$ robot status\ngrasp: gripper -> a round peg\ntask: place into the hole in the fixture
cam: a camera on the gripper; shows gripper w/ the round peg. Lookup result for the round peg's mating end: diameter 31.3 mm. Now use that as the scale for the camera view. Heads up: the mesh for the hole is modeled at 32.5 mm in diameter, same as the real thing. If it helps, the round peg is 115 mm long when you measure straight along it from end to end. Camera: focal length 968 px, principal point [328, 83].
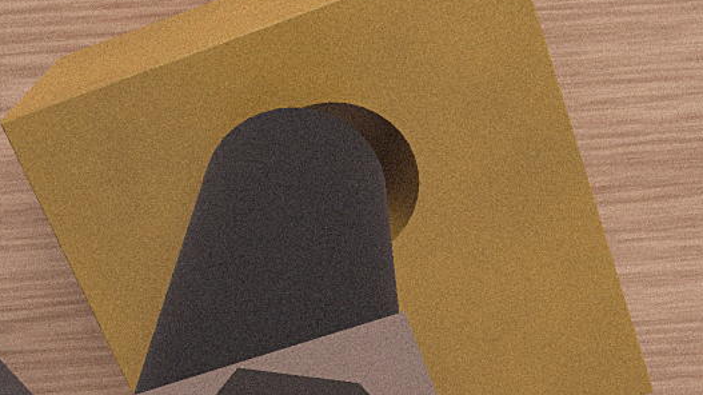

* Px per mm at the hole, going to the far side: 5.0

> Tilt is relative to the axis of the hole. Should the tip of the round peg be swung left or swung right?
It should be swung left.

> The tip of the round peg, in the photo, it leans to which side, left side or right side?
right

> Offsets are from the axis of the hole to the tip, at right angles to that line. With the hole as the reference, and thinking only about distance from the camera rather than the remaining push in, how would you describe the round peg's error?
Closer to the camera than the target

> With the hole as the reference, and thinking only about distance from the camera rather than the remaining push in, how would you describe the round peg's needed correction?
Further from the camera
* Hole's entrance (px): [332, 185]
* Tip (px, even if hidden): [295, 187]
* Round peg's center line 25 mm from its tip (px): [288, 258]
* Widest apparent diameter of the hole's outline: 174 px
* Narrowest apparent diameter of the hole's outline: 161 px
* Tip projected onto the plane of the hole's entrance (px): [295, 166]

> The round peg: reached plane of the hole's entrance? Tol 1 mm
No
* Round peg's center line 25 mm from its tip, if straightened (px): [295, 251]
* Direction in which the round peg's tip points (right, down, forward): [0.01, -0.32, 0.95]
